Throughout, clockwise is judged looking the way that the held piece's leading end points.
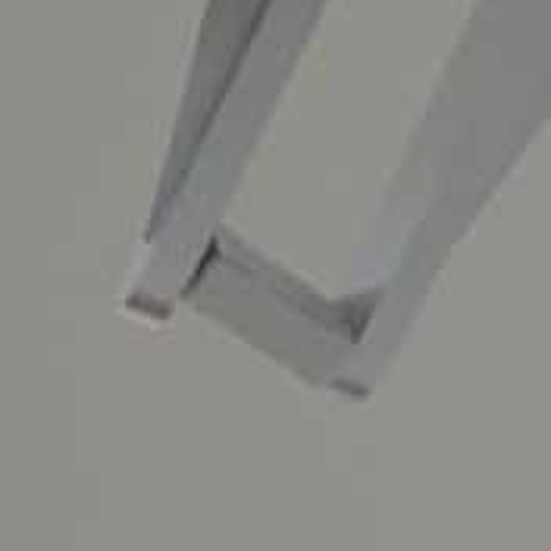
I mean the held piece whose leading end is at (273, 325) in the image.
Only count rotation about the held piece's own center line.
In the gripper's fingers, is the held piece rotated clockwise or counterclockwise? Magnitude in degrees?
12 deg counterclockwise
